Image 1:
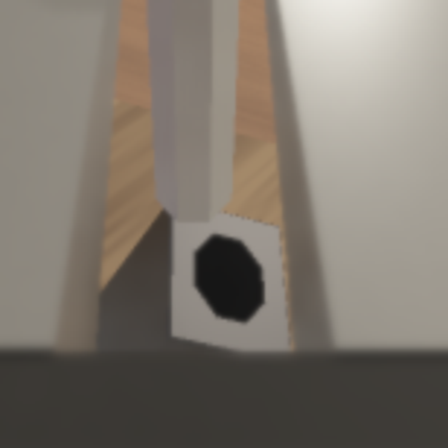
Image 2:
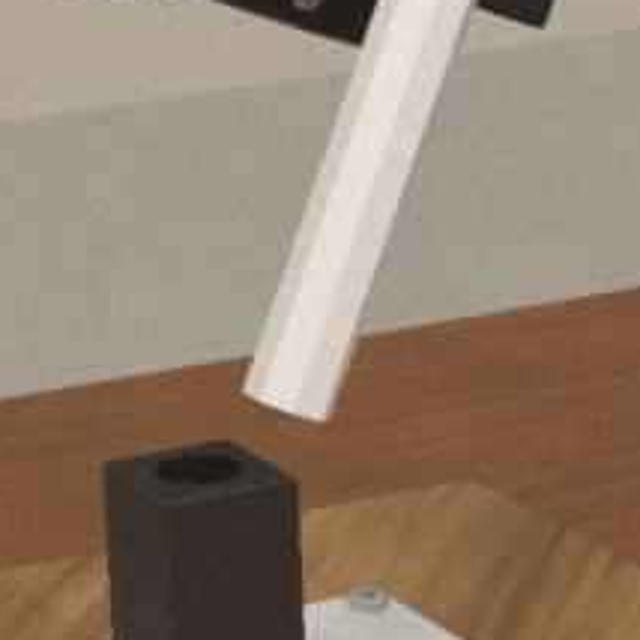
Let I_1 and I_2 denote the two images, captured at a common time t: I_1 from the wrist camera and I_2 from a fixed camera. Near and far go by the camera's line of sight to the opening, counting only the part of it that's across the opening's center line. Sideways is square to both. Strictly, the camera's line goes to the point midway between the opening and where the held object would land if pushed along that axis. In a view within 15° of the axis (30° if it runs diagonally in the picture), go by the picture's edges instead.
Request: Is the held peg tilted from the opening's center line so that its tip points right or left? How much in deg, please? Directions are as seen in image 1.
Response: right, 19°
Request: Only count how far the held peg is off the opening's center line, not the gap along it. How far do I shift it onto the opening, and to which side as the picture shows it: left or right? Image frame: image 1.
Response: 11.6 mm to the right
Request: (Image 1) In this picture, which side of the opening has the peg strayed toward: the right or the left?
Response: It has strayed toward the left.
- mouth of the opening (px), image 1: [229, 276]
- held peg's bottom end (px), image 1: [193, 183]
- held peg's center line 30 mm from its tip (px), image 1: [193, 42]
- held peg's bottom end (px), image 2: [285, 406]
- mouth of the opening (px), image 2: [198, 469]
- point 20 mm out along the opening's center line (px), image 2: [190, 323]
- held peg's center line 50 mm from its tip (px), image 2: [413, 40]
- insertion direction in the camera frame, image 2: [0.09, 0.98, 0.20]
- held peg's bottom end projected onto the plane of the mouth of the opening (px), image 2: [288, 470]
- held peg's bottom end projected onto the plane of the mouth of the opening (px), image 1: [169, 215]
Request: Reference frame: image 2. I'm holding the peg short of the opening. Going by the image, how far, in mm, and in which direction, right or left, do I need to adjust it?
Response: 11.5 mm, left
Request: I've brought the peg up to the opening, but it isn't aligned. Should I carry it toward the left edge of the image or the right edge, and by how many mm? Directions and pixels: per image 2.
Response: The left edge, 11.5 mm
